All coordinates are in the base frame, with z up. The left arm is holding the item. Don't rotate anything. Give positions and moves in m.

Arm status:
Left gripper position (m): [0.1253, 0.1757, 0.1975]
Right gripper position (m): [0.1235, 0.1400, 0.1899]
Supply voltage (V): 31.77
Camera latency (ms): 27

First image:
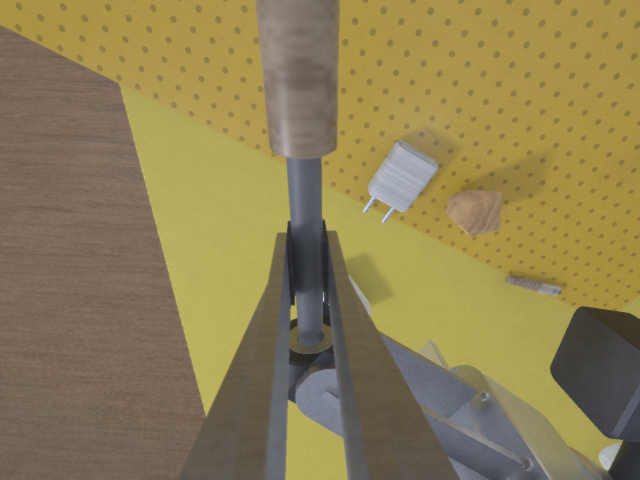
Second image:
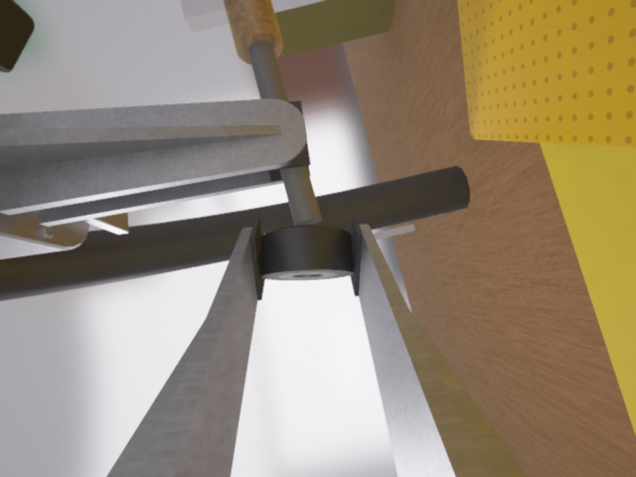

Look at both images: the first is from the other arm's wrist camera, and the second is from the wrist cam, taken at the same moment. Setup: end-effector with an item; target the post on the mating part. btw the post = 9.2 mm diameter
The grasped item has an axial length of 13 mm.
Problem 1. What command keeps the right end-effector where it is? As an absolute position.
[0.1235, 0.1400, 0.1899]
